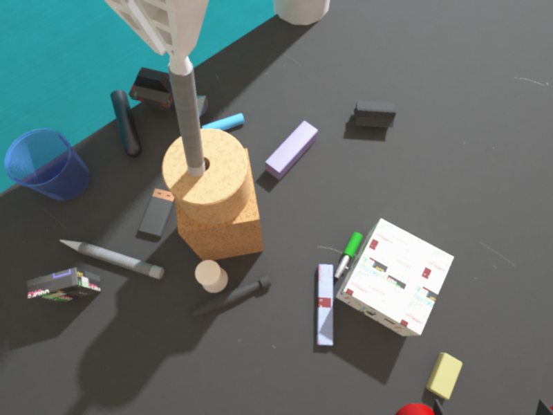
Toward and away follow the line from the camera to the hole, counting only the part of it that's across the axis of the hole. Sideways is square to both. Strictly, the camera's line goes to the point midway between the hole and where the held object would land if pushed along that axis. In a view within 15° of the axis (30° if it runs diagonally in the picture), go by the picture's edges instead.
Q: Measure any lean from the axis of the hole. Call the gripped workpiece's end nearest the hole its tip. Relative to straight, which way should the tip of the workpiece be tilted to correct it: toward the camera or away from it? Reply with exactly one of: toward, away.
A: away
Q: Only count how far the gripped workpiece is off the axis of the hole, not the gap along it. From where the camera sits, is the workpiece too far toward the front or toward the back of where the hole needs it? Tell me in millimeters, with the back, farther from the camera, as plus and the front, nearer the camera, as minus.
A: -3.2 mm
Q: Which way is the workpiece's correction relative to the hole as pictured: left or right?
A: Right
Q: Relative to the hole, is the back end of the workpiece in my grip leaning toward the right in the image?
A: Yes
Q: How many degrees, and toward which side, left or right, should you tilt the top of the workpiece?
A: 8 degrees, left
